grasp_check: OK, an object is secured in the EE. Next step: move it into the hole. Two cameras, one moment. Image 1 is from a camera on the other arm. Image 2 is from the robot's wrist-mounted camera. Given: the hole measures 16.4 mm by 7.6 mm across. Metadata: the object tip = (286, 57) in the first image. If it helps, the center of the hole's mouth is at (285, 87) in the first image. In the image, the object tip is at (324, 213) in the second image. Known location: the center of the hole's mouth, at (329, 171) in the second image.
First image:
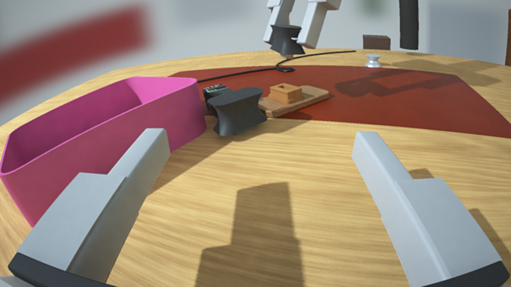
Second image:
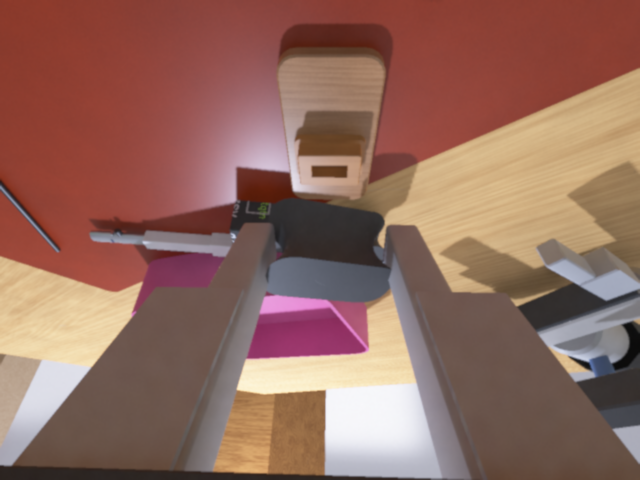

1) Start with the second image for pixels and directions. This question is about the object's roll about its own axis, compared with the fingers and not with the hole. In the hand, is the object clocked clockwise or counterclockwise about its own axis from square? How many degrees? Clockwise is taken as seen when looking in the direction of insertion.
18 degrees clockwise
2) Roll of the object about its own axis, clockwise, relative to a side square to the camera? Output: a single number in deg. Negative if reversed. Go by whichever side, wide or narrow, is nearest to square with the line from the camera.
21
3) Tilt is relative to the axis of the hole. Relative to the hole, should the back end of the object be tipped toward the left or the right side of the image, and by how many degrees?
Toward the left side, 5 degrees
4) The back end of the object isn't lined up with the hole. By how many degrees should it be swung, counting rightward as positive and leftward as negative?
-5°
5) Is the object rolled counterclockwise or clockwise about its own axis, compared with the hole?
Clockwise
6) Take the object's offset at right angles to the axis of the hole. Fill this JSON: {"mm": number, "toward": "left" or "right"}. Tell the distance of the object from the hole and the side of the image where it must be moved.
{"mm": 1.5, "toward": "right"}
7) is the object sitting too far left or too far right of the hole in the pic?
too far left
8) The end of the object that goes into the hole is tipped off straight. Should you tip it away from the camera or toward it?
toward
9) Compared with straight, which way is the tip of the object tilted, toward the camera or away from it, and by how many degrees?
Away from the camera, 5°
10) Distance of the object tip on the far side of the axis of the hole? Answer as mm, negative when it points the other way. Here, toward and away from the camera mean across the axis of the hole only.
-5.7
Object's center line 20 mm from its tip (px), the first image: (287, 37)
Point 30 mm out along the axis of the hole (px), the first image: (282, 56)
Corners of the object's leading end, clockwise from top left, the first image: (280, 56), (287, 56), (293, 59), (286, 59)
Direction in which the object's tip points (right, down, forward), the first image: [0.00, 0.86, 0.50]
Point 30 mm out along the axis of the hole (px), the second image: (328, 226)
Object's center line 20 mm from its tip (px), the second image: (328, 256)
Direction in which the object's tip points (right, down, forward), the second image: [-0.06, -0.80, 0.60]
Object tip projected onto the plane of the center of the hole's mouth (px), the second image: (326, 162)
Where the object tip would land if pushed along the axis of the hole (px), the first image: (289, 85)
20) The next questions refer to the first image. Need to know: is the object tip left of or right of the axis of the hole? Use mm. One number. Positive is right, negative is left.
3.6
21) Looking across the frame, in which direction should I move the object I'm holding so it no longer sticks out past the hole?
To the left.
